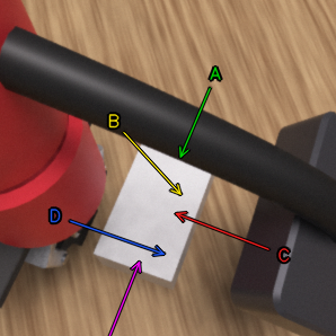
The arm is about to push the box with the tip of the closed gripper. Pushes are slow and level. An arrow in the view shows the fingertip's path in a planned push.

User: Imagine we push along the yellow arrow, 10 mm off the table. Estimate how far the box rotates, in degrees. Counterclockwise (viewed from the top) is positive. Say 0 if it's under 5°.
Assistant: -27
